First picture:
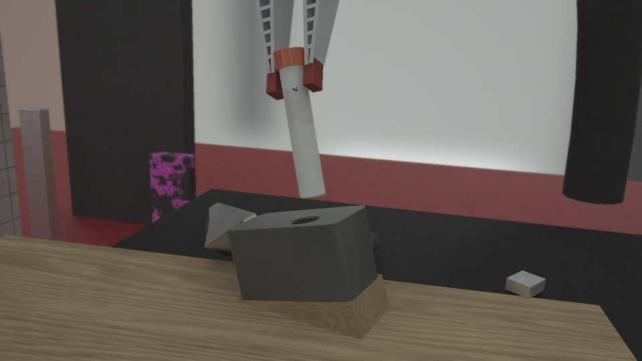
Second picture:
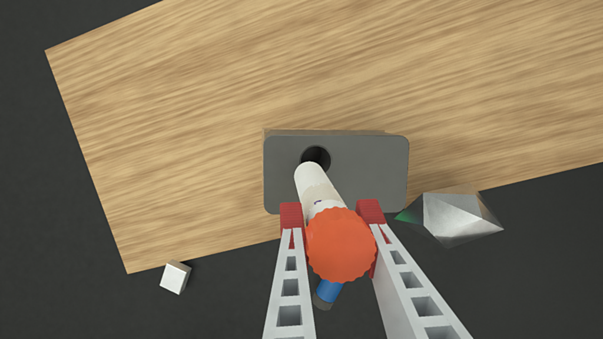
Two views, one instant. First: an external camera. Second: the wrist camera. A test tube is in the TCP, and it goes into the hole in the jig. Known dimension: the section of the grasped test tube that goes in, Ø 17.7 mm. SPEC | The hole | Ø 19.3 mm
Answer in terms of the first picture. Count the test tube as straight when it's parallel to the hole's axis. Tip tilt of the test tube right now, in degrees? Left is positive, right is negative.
+2°
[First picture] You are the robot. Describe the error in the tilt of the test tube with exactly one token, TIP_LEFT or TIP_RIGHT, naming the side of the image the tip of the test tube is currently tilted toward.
TIP_LEFT
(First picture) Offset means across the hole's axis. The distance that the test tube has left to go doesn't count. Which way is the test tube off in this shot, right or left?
It's off to the right.
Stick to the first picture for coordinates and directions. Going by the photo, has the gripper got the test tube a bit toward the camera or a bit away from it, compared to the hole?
A bit away from the camera, 2.1 mm.
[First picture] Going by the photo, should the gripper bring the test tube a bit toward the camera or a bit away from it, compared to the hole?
A bit toward the camera, 2.1 mm.
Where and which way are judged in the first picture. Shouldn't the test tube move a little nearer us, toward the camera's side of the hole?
Yes
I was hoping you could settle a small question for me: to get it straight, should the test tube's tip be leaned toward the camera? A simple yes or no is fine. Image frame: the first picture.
No
